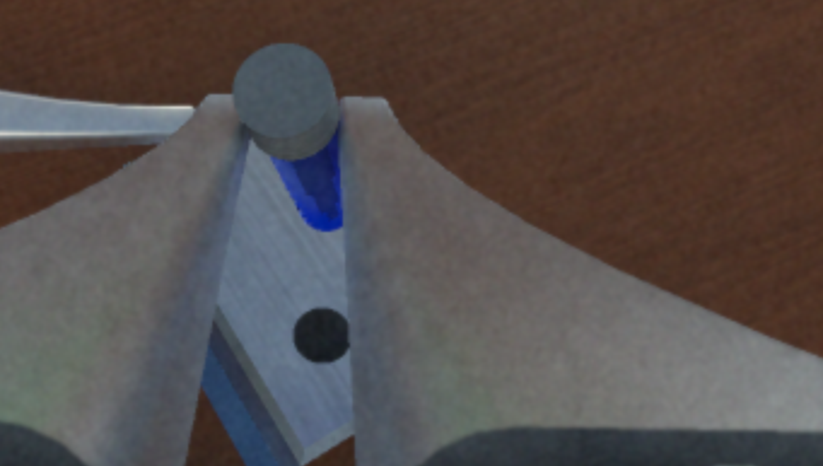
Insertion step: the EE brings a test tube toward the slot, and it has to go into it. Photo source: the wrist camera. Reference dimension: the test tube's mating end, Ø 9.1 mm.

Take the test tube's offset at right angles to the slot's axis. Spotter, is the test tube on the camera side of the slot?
No
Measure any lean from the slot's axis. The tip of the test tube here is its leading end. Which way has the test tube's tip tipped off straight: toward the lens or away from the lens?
Away from the lens, by 17°.
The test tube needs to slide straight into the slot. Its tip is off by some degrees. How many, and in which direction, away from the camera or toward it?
17 degrees, away from the camera.
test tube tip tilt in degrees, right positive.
6
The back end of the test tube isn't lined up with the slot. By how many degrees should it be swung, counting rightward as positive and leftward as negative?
+6°
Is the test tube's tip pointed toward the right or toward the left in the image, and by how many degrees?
Toward the right, 6°
